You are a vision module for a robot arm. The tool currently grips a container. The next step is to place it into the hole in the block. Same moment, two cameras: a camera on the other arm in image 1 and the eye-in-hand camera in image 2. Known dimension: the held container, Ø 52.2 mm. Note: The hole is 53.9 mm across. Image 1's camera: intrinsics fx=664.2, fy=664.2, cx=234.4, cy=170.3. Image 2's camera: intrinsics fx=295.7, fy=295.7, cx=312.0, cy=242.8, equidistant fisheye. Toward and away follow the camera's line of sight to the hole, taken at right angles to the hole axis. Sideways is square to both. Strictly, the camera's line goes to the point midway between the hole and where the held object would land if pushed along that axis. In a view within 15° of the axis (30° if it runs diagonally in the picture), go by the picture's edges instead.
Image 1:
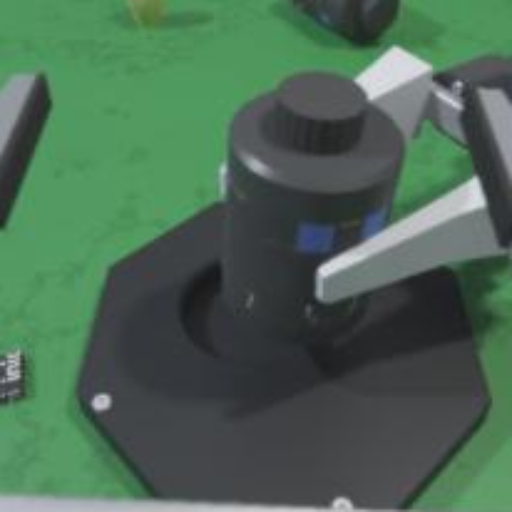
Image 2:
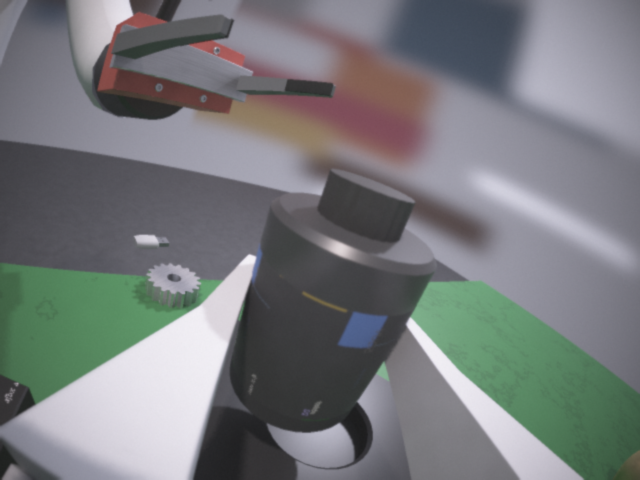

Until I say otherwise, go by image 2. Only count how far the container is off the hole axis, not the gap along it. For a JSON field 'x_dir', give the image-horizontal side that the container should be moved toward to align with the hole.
right
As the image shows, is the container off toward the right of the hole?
No
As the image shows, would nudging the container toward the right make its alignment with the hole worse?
No
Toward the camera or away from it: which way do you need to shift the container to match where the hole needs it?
Away
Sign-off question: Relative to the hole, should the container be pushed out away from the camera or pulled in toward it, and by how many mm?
Out away from the camera, 13.5 mm
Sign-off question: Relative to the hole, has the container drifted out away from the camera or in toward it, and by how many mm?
In toward the camera, 13.5 mm
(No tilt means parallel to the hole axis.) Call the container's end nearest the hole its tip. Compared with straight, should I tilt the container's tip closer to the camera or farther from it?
Closer to the camera.
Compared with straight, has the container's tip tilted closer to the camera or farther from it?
Farther from the camera.
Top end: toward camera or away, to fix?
away
